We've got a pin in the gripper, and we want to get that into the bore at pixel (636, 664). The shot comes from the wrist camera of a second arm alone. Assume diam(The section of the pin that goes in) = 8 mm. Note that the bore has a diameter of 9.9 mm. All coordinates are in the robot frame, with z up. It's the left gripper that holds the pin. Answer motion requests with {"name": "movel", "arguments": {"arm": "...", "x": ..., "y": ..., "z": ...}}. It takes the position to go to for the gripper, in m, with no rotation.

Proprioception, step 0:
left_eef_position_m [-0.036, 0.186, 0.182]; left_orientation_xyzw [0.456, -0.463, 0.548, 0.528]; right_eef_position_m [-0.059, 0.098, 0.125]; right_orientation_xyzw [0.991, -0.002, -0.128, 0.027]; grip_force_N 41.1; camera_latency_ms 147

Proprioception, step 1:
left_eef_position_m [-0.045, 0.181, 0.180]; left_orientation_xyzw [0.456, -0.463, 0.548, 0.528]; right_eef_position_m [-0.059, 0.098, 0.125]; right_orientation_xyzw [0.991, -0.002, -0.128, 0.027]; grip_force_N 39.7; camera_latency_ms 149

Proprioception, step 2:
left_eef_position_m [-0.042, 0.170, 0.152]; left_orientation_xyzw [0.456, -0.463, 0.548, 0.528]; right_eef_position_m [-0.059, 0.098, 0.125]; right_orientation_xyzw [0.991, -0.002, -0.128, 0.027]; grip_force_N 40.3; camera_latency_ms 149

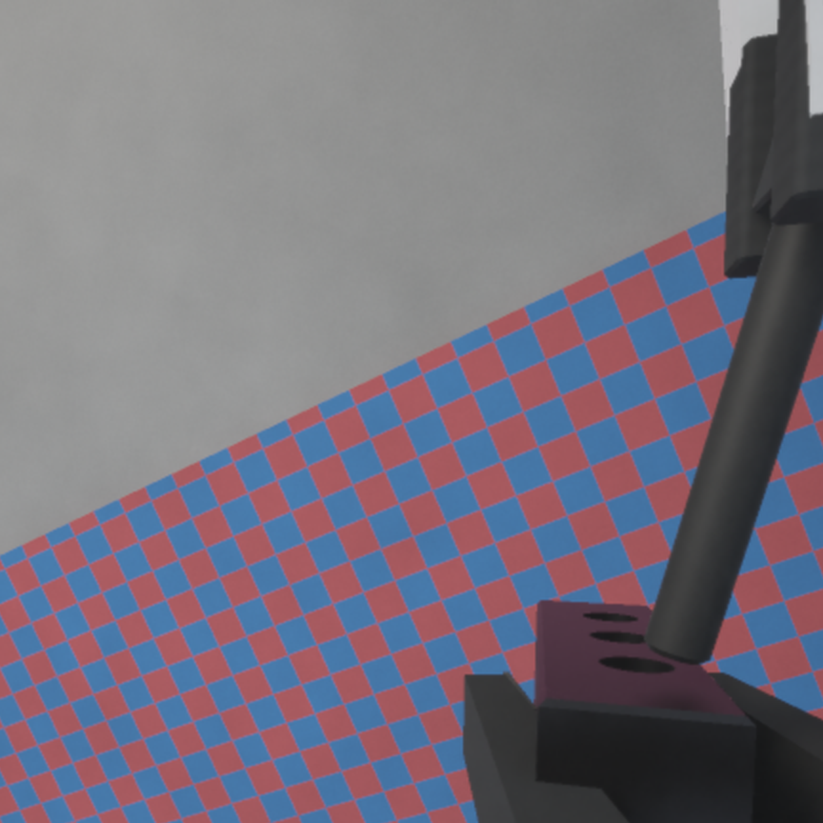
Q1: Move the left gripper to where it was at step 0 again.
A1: {"name": "movel", "arguments": {"arm": "left", "x": -0.036, "y": 0.186, "z": 0.182}}
